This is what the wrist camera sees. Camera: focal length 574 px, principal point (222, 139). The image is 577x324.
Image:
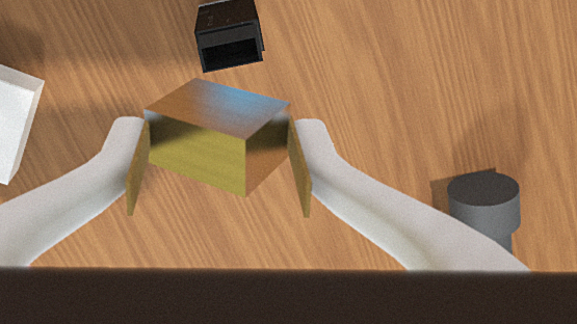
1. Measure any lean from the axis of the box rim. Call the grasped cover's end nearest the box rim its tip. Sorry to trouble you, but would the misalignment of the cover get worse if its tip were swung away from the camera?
No
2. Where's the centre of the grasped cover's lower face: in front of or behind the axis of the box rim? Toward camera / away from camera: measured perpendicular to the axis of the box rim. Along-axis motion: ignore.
In front
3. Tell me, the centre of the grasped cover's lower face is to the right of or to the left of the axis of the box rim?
Right
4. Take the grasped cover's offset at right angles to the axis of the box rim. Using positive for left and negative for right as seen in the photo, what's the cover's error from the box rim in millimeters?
-2.0 mm
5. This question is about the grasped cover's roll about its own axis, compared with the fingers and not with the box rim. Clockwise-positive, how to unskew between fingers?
+2.3°
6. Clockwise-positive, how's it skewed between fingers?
-2.3°
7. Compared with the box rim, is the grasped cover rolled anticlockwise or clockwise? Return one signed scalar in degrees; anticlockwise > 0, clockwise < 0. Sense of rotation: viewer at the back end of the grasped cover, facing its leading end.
-12.7
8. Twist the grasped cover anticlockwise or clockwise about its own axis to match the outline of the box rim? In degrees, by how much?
Anticlockwise, 12.7°
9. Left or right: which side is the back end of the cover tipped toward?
Left
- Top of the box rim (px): (230, 54)
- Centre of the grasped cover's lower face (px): (241, 115)
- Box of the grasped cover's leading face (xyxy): [195, 77, 291, 155]
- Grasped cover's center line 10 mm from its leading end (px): (217, 133)
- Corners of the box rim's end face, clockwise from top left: (197, 47), (258, 35), (263, 61), (203, 73)
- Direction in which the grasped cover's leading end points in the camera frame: [0.55, -0.43, 0.71]
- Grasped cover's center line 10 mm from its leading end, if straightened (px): (243, 132)
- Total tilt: 34.1°
